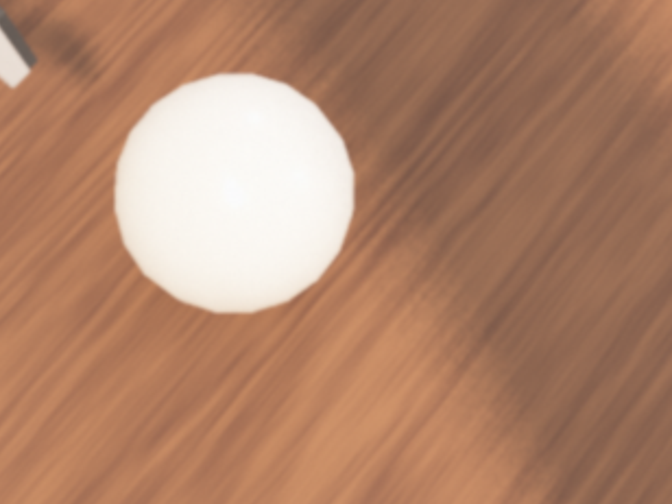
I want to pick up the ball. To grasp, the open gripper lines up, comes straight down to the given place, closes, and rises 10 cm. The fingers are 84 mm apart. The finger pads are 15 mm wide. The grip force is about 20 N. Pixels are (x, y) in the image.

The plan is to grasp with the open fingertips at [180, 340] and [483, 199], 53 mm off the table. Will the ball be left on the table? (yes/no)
yes
